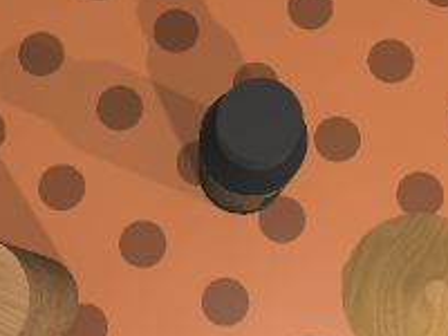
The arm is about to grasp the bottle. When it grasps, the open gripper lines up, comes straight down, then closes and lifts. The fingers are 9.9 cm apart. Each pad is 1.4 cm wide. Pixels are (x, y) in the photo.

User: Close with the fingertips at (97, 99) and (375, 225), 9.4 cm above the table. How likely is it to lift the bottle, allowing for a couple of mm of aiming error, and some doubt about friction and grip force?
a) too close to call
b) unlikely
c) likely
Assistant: a
